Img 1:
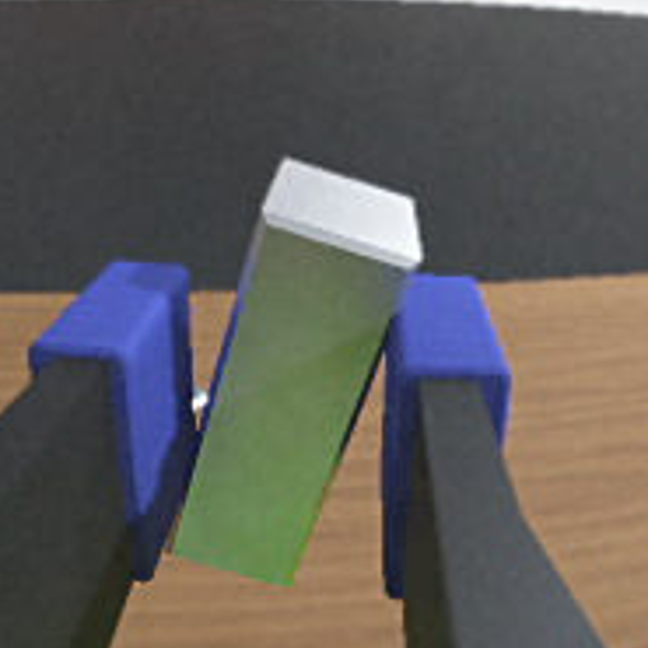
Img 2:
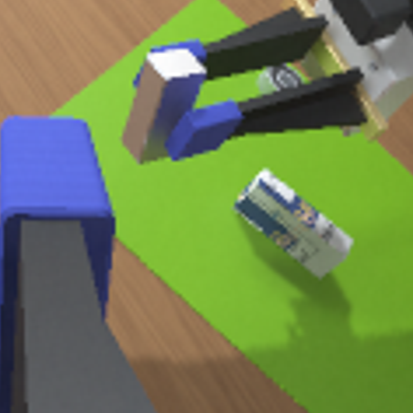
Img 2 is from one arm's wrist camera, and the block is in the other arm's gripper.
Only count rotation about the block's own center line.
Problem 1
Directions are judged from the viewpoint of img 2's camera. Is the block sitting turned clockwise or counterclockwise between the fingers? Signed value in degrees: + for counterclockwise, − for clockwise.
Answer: 16
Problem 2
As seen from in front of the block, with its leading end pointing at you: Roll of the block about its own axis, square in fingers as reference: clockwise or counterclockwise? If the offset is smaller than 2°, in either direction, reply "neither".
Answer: Counterclockwise
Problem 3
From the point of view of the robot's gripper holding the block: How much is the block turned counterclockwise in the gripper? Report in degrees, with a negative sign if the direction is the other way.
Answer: -16
